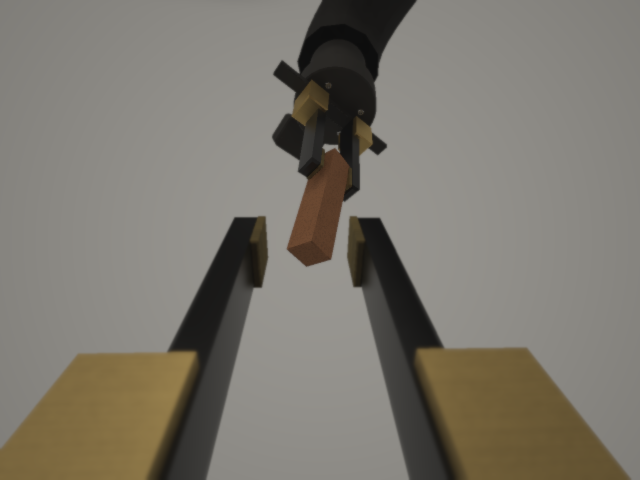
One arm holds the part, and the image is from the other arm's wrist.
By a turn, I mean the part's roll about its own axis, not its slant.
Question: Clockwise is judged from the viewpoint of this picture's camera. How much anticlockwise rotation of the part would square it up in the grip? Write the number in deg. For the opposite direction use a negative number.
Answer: 15
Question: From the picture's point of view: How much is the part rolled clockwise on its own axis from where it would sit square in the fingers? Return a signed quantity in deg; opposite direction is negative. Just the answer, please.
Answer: 15
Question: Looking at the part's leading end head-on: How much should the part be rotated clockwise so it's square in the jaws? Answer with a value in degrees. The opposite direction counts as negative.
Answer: -15
